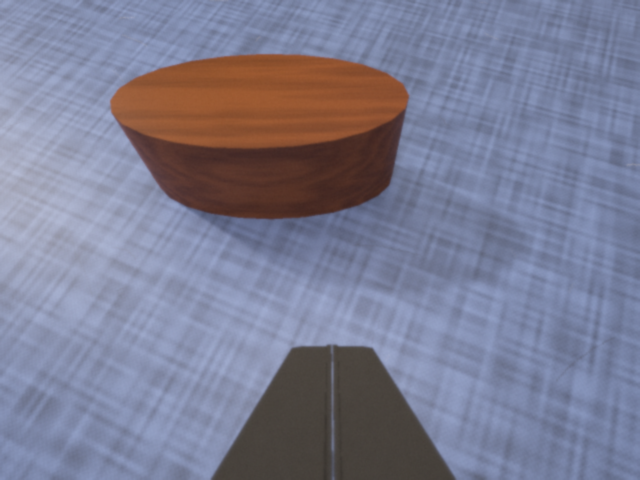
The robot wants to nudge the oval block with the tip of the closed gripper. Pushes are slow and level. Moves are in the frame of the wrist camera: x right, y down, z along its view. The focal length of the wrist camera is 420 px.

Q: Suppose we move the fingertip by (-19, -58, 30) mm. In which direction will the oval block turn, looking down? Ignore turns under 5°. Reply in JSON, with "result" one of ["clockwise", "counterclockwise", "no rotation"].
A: {"result": "no rotation"}

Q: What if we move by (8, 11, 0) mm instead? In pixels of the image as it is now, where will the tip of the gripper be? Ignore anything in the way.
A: (371, 406)

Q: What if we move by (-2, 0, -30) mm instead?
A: (326, 411)
